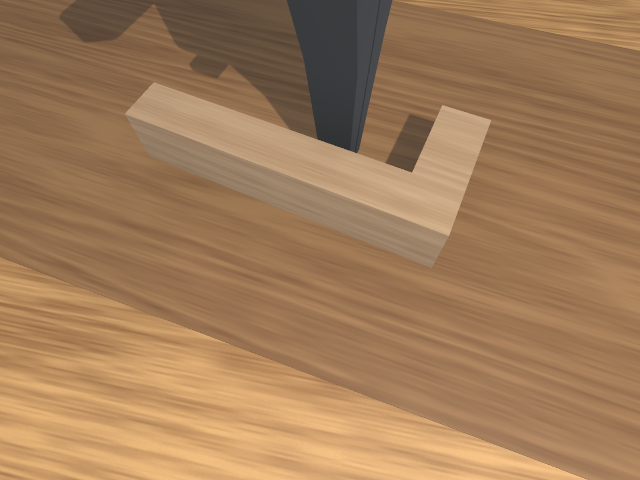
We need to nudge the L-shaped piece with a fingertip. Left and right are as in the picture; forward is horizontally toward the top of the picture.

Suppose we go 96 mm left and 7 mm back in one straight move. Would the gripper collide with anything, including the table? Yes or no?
Yes
